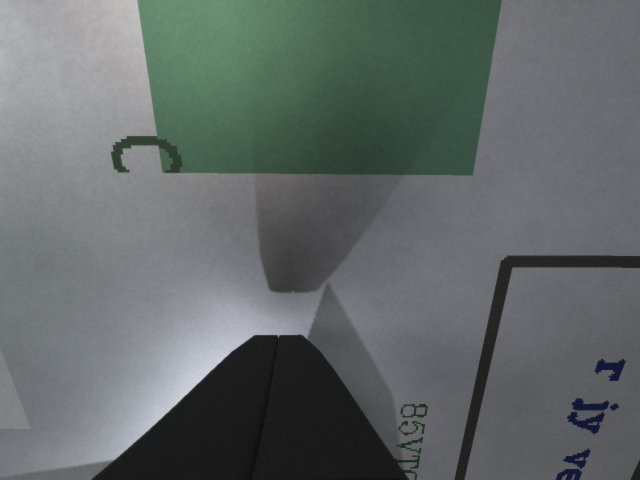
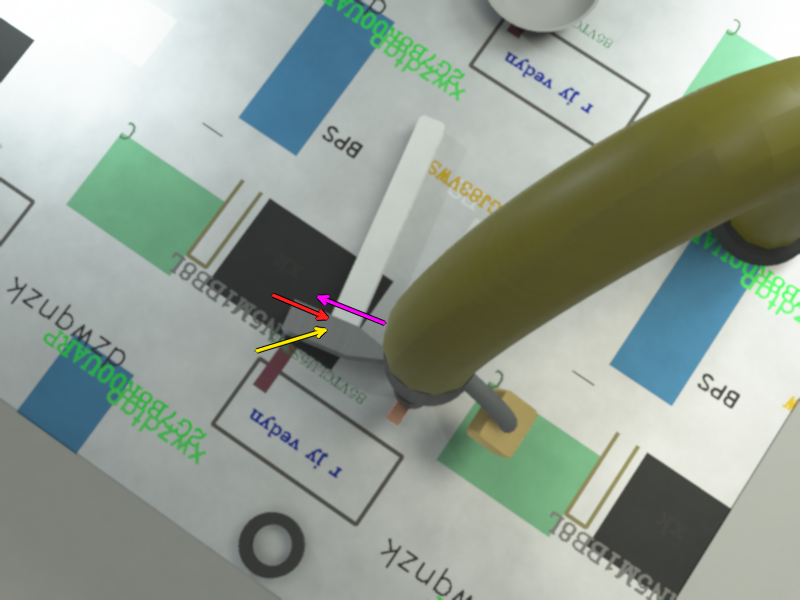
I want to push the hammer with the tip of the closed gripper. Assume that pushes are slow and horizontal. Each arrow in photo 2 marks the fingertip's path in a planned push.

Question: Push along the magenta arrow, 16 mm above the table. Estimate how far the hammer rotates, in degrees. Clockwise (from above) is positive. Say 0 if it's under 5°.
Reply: -27
